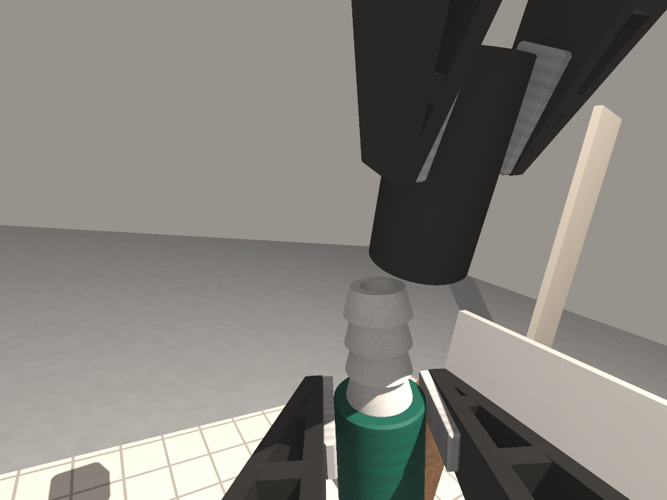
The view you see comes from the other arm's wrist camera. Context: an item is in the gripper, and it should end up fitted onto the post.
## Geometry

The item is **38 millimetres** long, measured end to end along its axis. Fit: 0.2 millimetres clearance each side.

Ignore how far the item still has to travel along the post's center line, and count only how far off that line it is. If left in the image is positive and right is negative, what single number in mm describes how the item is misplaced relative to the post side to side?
-8.3 mm

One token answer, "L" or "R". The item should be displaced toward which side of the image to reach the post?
L

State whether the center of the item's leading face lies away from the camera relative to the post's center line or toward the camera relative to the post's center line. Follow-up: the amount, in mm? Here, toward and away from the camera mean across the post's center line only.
Away, 2.2 mm

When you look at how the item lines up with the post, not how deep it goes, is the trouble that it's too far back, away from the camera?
Yes

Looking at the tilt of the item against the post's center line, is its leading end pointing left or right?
Left

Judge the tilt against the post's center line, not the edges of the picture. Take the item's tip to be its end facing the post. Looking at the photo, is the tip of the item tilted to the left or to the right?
To the left.

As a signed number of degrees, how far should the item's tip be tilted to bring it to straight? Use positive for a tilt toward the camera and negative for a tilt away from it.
+12°
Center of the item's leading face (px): (417, 259)
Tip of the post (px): (377, 285)
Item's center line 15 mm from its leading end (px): (433, 190)
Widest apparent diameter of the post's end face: 56 px
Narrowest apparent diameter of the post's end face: 18 px
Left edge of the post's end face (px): (349, 284)
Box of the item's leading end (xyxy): [368, 238, 467, 285]
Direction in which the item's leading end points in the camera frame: [-0.10, 0.89, 0.45]
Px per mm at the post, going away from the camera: 1.6
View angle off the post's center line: 71°
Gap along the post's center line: 5.1 mm
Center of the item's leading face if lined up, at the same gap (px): (376, 262)
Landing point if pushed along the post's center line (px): (416, 282)
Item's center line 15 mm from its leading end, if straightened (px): (417, 187)
